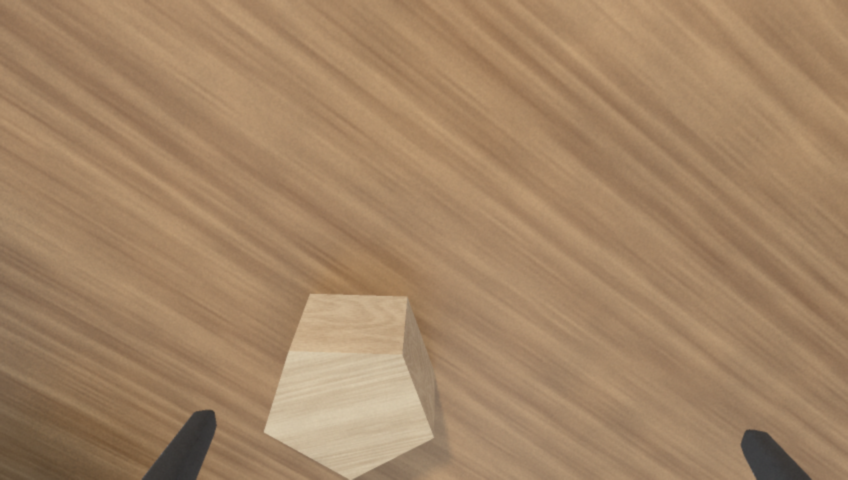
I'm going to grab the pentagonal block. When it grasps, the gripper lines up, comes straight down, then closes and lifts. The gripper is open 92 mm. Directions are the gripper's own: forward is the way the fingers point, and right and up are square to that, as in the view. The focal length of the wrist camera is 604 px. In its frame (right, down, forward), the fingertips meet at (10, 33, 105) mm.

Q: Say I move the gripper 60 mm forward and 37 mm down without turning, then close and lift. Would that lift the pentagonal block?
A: No.

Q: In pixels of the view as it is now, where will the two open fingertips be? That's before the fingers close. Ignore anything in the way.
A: (300, 370) and (616, 381)

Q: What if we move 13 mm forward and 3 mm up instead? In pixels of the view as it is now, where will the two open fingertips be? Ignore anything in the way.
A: (237, 359) and (714, 376)

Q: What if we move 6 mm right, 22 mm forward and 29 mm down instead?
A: (289, 450) and (691, 464)

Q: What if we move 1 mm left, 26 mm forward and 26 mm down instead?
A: (261, 426) and (655, 441)
